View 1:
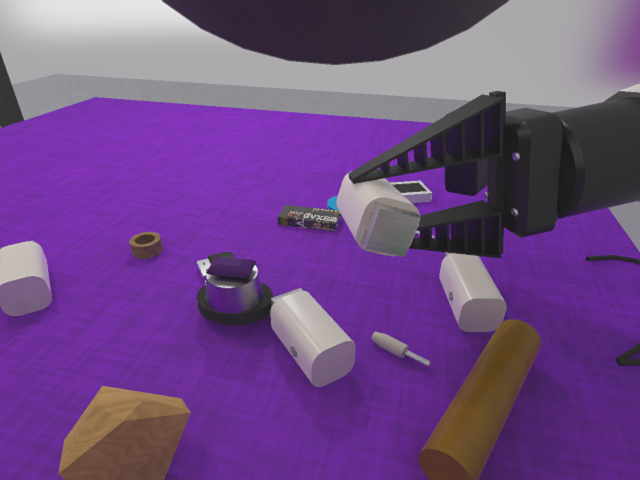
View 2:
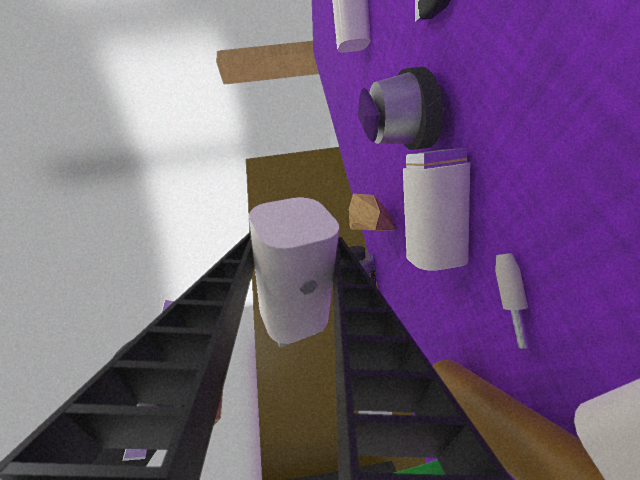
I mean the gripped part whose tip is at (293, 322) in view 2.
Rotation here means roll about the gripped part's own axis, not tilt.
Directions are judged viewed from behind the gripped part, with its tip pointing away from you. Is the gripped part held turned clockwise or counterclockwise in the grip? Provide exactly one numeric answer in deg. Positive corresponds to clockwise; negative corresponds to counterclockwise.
-26
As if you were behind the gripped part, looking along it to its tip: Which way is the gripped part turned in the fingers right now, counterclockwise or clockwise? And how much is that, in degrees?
Counterclockwise, 26°
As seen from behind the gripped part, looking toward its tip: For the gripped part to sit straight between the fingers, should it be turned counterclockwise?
No
